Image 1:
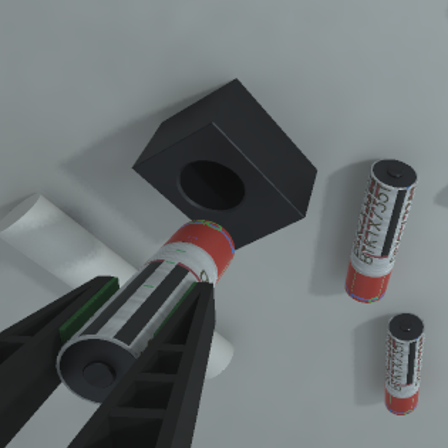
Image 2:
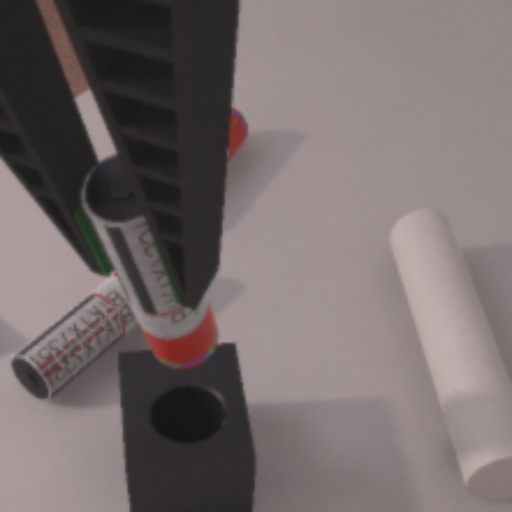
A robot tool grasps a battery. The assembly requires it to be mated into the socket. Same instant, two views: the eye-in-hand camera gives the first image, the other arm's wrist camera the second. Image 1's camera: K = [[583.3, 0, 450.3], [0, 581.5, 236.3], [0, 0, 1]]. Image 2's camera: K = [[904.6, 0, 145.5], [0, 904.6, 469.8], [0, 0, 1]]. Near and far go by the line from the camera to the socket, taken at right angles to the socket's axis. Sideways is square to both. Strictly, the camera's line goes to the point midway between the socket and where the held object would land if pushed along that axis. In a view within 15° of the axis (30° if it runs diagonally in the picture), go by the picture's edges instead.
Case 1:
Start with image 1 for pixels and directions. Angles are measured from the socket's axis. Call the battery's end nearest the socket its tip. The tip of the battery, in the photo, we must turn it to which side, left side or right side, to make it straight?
left
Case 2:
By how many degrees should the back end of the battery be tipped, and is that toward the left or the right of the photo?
8°, toward the right.
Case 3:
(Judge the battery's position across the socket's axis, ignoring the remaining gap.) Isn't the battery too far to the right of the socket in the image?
Yes
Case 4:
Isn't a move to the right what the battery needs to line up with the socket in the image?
No
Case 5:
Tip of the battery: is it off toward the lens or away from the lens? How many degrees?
Away from the lens, 18°
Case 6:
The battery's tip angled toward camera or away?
away
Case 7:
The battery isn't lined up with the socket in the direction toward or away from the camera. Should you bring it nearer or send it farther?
Nearer
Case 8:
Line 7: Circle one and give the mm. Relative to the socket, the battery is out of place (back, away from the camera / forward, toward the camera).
Back, away from the camera, 3.4 mm
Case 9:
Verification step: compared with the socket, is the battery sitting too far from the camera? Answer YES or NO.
YES
